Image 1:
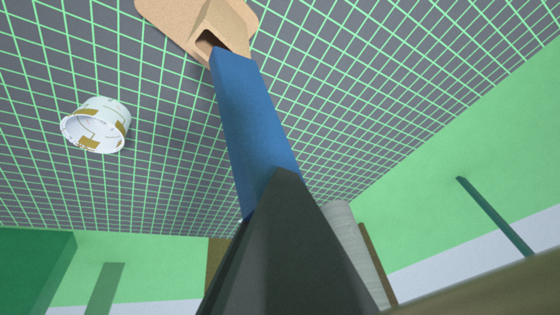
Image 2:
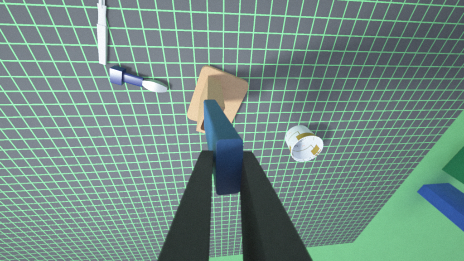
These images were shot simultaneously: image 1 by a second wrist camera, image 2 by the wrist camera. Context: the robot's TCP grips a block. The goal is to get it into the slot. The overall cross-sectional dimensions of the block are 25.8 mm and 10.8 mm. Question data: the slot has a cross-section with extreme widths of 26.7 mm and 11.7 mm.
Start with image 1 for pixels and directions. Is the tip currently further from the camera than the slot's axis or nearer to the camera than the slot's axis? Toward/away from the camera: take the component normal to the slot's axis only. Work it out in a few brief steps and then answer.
Image 1: tip at (233, 62), slot at (220, 54)
Image 2: tip at (210, 114), slot at (210, 119)
Let g be the gap along the axis, d the offset away from image 1's camera, and s the offset to the right in image 1
s ≈ 7.2 mm
In image 1 it looks 2.3 mm out along the axis: 0.37 g + 0.93 d - 0.07 s = 2.3
In image 2 it looks -4.7 mm out along the axis: 0.49 g - 0.22 d - 0.84 s = -4.7
Solving: g = 3.5 mm, d = 1.6 mm
Answer: further
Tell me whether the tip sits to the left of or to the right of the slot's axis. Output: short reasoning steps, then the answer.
Tip at (233, 62), slot at (220, 54)
Gap along the axis ≈ 3.4 mm
Pushed straight in, it lands at (233, 59)
Its miss has a component of 13.2 px to the right
Scale that way ≈ 1.84 px/mm
Offset = 13.2 / 1.84 = 7.2 mm
Answer: right
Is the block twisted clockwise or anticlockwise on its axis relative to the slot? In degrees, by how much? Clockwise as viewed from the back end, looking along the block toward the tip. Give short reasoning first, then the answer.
Across its tip, its midline runs from (210, 54) to (253, 69)
Matched to the slot, that would run from (214, 47) to (249, 74)
So it's rolled about 19° anticlockwise
Answer: 19 degrees anticlockwise
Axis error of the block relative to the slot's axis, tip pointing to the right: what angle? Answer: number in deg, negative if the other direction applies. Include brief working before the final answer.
Tip at (233, 62)
50 mm back along its center line: (254, 128)
If it were straight, that would be at (232, 114)
The difference has a component of 23.8 px to the right
At about 2.38 px/mm, that's 23.8 / 2.38 = 10.0 mm
Its back end leans asin(10.0 / 50) = 12° that way, so its tip points to the left
Answer: -12
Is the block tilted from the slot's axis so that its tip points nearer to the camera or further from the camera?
nearer
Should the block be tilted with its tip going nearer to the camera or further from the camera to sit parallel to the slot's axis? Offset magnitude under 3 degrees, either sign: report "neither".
further
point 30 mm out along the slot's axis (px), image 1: (217, 80)
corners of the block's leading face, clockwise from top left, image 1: (213, 44), (257, 61), (249, 76), (207, 63)
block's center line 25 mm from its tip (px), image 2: (212, 122)
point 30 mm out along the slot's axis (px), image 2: (210, 138)
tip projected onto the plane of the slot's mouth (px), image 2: (210, 112)
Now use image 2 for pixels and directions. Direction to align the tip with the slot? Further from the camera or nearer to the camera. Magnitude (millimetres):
7.4 mm further
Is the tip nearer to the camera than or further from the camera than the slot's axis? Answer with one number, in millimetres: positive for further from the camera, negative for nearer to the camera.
-7.4
